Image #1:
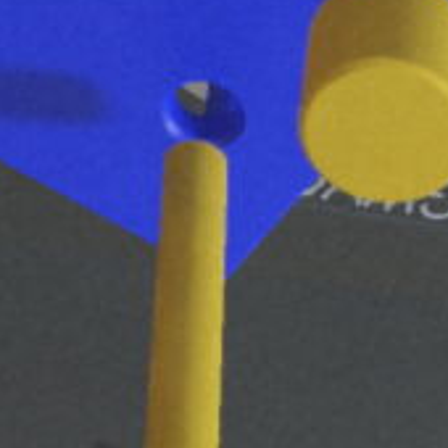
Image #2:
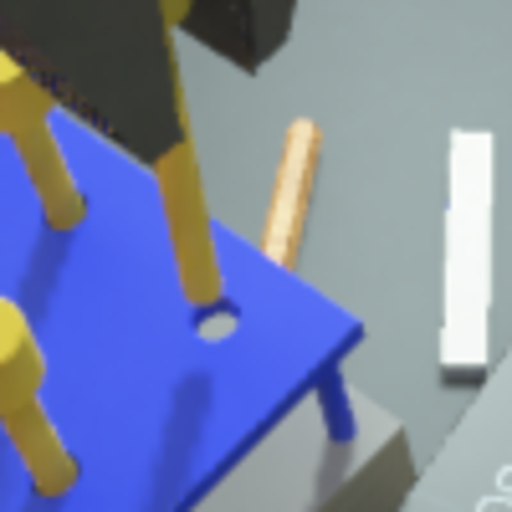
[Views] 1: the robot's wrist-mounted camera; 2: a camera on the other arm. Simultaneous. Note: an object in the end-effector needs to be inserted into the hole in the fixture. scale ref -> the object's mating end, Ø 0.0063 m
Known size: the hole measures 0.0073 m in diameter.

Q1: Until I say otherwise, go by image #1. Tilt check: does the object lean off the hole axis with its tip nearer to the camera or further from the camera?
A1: Nearer
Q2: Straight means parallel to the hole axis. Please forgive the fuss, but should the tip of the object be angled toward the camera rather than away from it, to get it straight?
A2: No
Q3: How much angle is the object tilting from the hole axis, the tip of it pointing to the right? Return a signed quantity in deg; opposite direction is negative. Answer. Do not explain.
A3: -5
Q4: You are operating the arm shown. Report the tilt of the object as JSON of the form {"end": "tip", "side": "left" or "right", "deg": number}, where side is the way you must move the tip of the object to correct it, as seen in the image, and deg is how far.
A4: {"end": "tip", "side": "right", "deg": 5}
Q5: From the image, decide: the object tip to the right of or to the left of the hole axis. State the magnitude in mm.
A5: 0 mm
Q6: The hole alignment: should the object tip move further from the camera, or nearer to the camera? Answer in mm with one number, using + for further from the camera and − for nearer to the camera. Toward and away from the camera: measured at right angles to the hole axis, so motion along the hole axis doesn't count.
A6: 0
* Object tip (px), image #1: [195, 164]
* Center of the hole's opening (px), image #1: [203, 115]
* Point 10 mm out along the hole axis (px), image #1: [192, 178]
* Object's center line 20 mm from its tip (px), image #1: [188, 314]
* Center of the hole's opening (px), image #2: [214, 318]
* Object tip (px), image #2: [202, 289]
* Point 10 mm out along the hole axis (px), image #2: [200, 281]
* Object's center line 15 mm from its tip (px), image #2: [188, 225]
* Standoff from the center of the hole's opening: 8 mm
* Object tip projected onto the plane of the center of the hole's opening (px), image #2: [213, 317]
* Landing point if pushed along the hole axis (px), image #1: [204, 114]
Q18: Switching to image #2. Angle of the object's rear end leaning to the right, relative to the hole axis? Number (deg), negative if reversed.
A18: 5
